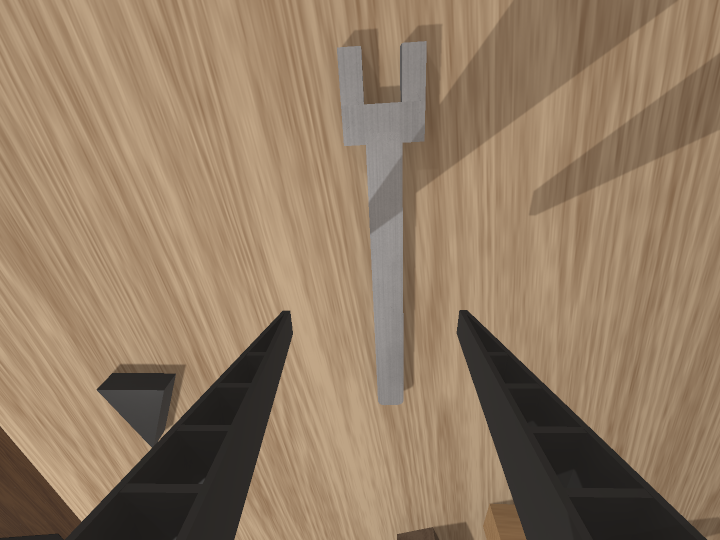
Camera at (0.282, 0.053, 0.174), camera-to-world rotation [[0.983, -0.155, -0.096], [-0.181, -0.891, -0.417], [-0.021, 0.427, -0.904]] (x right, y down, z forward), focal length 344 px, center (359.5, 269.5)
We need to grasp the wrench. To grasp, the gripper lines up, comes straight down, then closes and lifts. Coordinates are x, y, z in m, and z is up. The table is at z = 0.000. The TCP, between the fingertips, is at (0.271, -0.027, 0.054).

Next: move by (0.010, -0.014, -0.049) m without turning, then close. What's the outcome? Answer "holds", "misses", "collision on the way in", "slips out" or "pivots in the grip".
holds

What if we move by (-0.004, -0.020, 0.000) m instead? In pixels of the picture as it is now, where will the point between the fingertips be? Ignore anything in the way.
(372, 360)

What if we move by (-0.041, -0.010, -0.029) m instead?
(298, 318)

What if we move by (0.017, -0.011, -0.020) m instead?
(412, 313)
